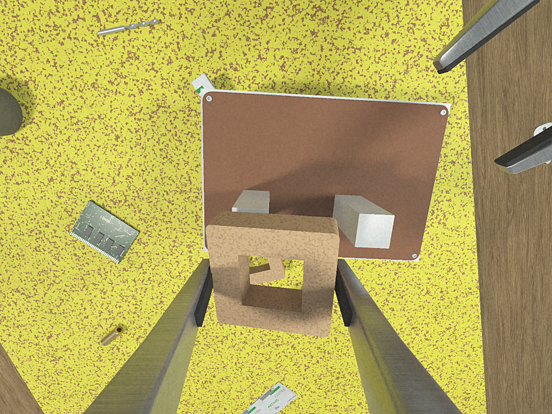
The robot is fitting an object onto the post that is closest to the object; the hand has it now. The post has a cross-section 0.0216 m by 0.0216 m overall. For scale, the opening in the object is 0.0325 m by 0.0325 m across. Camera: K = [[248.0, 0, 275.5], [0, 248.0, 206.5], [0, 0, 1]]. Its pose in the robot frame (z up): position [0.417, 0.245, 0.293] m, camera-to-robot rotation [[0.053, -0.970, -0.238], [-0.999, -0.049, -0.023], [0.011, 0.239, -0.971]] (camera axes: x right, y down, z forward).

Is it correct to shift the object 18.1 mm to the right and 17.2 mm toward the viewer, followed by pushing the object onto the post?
Not yet. That move goes the wrong way. Tilt the object's tail end 9° to the right and 10° toward the viewer, pivoting on its leading end. Roll it 3° clockwise, as seen from its tail end. Move the object 18.1 mm to the left and 17.2 mm toward the viewer. Then slide it straight on.
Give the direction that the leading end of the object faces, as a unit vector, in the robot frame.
[0.16, -0.16, -0.97]
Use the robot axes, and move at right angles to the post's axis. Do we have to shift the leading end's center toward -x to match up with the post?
No
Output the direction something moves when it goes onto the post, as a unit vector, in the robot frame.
[0.00, 0.00, -1.00]
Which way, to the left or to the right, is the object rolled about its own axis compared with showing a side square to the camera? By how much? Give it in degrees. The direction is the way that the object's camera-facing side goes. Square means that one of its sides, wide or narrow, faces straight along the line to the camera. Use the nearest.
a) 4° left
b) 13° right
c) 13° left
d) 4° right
c
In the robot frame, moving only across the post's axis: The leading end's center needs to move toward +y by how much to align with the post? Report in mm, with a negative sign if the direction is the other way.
17.0
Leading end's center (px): x=276, y=264
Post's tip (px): x=249, y=225
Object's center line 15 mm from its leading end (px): x=271, y=281
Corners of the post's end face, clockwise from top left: x=232, y=207, x=268, y=209, x=266, y=242, x=231, y=241
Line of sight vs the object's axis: 37°
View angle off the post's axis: 19°
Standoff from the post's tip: 13.3 mm
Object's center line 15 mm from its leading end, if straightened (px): x=276, y=277
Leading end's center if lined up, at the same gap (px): x=247, y=232
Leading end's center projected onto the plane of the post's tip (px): x=275, y=254
